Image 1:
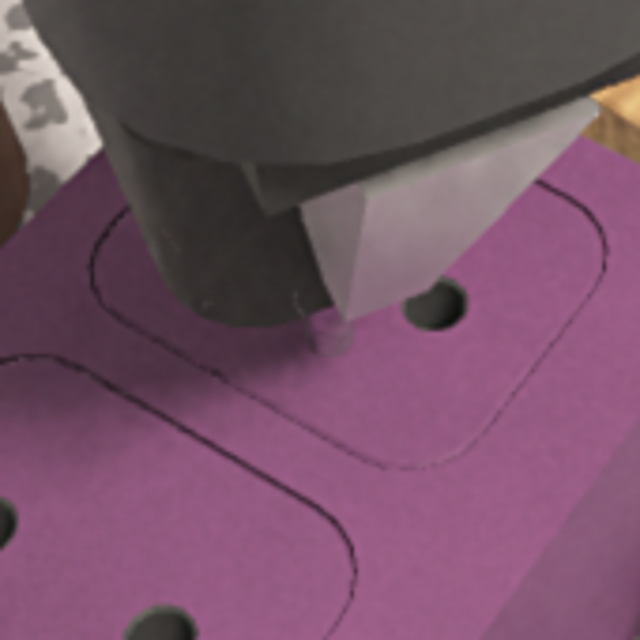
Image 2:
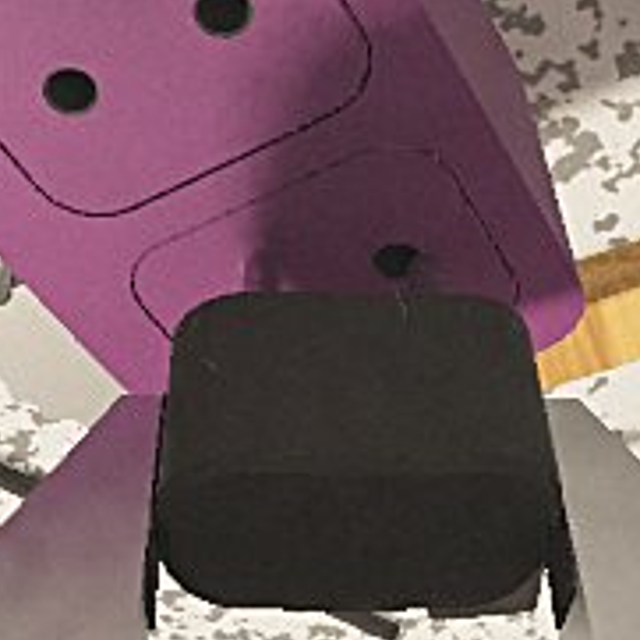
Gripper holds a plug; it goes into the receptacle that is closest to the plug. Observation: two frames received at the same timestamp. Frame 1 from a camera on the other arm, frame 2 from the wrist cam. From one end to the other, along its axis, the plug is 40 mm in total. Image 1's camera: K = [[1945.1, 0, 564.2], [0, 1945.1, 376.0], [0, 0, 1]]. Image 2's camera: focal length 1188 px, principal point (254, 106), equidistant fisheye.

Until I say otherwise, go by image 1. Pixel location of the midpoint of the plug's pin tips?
(291, 260)
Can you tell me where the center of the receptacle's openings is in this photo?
(348, 256)
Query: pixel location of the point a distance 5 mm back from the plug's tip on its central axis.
(284, 227)
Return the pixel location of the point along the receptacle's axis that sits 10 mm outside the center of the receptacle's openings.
(337, 188)
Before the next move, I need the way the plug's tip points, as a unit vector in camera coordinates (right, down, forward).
[0.00, 0.53, 0.85]
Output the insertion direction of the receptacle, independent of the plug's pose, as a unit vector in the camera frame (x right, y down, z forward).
[0.00, 0.53, 0.85]
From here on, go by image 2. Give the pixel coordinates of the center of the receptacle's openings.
(326, 292)
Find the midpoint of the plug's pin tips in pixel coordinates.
(343, 263)
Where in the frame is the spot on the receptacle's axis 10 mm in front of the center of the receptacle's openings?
(329, 353)
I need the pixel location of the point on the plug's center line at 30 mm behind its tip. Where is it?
(354, 467)
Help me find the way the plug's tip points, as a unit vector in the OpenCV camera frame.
[0.02, -0.56, 0.82]
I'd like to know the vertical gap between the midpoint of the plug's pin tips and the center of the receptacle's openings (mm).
0 mm
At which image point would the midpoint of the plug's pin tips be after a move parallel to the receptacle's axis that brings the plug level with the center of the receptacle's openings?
(343, 262)
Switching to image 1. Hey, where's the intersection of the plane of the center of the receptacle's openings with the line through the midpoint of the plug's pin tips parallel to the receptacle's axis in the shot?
(291, 261)
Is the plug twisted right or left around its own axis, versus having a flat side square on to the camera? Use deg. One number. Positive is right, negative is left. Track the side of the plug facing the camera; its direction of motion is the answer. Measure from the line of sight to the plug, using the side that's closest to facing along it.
+11.9
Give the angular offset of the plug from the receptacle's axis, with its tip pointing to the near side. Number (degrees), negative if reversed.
0.0
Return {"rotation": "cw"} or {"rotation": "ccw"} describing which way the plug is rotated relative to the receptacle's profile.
{"rotation": "cw"}
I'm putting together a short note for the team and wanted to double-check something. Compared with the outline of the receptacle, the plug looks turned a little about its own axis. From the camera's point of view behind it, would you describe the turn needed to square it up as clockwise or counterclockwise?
Counterclockwise
